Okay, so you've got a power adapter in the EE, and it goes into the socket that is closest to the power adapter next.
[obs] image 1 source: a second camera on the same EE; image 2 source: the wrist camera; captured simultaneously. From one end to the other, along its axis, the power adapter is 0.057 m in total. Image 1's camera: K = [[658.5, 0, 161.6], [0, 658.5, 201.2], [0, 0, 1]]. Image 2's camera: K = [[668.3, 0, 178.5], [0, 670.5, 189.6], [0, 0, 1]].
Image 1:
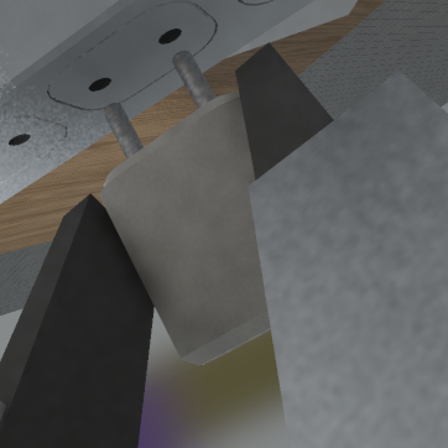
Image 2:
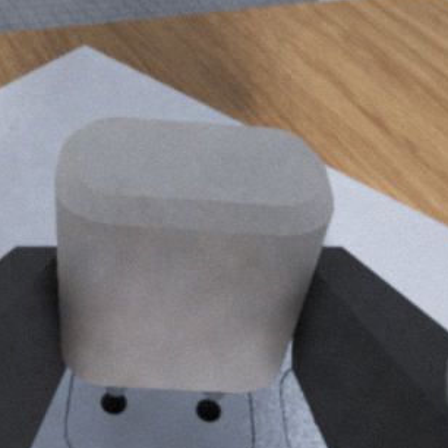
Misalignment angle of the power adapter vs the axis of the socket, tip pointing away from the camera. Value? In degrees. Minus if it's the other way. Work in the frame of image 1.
1
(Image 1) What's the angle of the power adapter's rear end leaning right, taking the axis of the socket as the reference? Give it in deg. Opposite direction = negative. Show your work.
Tip at (144,82)
50 mm back along its center line: (259,290)
If it were straight, that would be at (246,296)
The difference has a component of 13.7 px right
At about 5.14 px/mm, that's 13.7 / 5.14 = 2.7 mm
Its rear end leans asin(2.7 / 50) = 3° that way, so its tip points left
Answer: 3
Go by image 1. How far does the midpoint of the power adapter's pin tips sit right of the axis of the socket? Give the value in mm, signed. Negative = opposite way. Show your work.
Tip at (144,82), socket at (134,61)
Gap along the axis ≈ 5.2 mm
Pushed straight in, it lands at (135,61)
Its miss has a component of 0.7 px right
Scale that way ≈ 4.65 px/mm
Offset = 0.7 / 4.65 = 0.2 mm
Answer: 0.2
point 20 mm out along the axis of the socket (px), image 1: (172,141)
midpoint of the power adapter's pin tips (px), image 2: (165,389)
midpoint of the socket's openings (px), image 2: (161,406)
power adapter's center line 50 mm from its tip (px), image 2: (191,198)
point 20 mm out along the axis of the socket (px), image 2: (176,346)
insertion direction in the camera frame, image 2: [-0.15, 0.75, 0.65]
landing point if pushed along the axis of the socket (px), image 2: (161,404)
